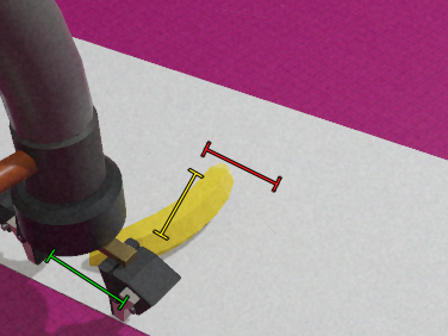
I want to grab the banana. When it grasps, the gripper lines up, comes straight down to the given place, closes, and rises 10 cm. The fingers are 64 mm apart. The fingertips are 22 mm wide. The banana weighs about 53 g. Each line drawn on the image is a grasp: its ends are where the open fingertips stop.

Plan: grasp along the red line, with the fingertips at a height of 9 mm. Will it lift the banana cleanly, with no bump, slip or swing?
No
